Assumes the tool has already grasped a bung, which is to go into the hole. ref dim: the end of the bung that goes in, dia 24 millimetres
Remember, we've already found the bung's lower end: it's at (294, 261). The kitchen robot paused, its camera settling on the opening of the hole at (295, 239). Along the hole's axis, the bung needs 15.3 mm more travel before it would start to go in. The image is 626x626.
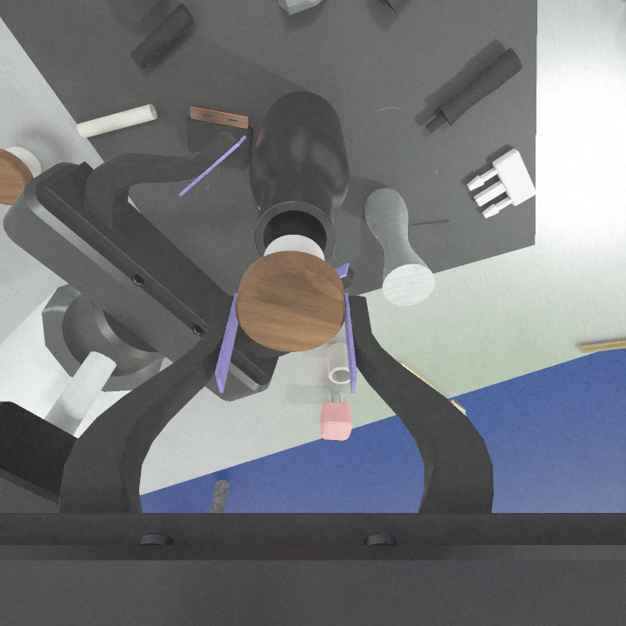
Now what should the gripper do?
It's lined up and straight, so push it straight in.
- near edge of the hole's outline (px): (297, 210)
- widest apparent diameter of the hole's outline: 64 px
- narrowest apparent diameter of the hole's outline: 55 px
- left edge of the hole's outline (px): (263, 237)
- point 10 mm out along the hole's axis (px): (294, 253)
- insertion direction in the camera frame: [0.00, -0.65, 0.76]
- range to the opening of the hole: 15.3 cm
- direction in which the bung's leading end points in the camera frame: [0.00, -0.66, 0.75]
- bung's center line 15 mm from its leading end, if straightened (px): (292, 286)
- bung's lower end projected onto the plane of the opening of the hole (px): (295, 239)
